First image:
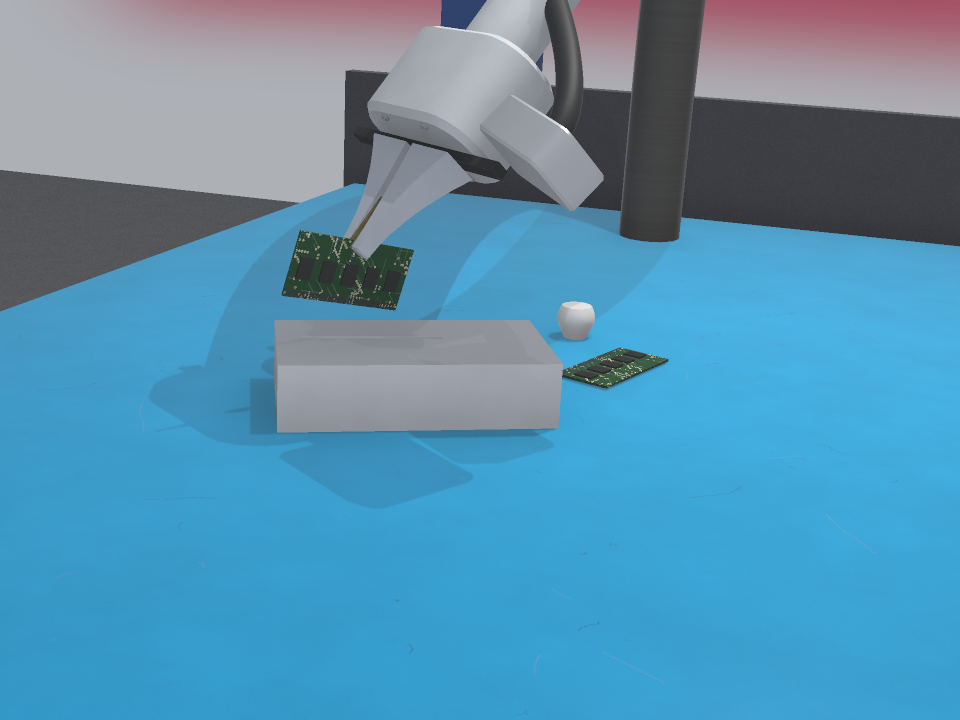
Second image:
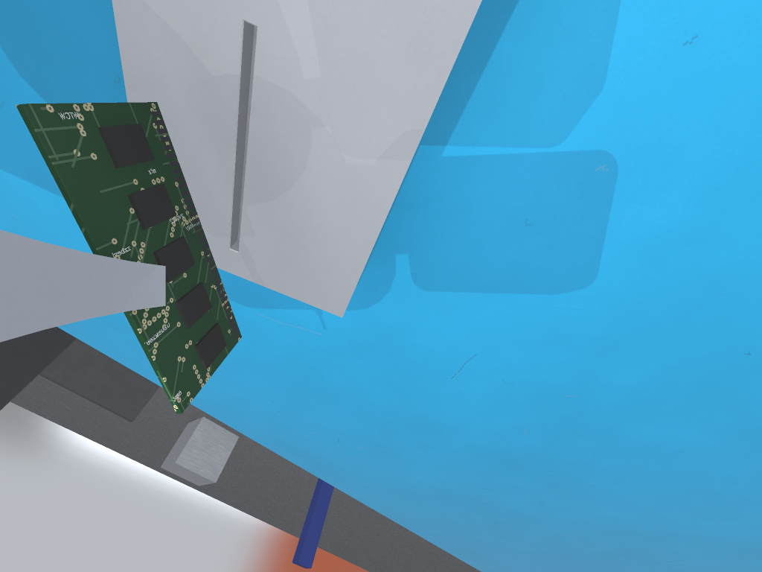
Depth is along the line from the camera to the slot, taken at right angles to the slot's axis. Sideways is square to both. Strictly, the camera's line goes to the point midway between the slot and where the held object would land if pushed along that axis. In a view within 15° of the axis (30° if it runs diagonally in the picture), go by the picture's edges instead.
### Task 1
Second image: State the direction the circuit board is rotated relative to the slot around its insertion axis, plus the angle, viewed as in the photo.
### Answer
counterclockwise, 29°
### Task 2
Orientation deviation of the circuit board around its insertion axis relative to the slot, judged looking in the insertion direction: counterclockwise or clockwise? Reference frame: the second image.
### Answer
counterclockwise
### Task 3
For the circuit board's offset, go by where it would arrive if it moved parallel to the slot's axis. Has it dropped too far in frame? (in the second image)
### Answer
Yes
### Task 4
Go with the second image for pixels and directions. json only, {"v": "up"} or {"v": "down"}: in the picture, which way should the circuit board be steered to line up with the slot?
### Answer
{"v": "up"}
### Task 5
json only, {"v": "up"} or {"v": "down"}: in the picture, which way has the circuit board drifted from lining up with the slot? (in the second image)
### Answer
{"v": "down"}
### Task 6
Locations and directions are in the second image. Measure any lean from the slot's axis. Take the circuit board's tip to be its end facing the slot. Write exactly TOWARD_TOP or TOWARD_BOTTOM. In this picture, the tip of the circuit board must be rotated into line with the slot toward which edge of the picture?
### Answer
TOWARD_TOP
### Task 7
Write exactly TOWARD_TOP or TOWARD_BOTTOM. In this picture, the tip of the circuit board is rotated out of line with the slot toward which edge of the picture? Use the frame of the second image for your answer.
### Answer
TOWARD_BOTTOM
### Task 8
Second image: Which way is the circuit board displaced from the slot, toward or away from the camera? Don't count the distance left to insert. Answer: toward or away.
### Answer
away
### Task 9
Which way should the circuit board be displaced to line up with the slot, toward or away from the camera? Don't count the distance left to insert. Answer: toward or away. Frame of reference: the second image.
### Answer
toward
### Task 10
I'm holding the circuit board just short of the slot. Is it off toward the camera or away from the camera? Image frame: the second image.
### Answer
It's off away from the camera.
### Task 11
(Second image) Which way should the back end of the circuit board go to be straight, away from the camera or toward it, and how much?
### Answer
Away from the camera, 13 degrees.
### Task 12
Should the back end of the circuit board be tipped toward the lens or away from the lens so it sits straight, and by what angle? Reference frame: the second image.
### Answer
Away from the lens, 13°
